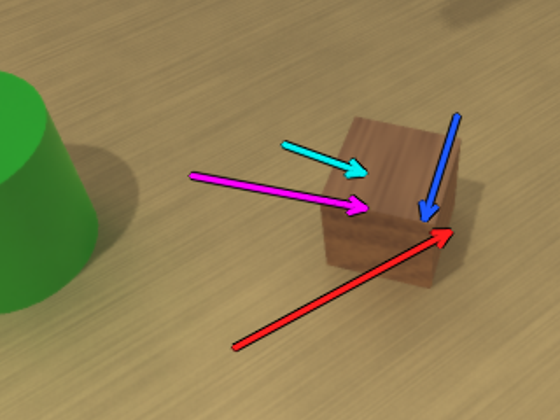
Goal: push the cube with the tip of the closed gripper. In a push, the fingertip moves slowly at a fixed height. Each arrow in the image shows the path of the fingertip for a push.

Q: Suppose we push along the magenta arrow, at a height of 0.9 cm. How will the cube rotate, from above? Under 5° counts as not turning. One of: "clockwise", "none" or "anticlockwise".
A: none
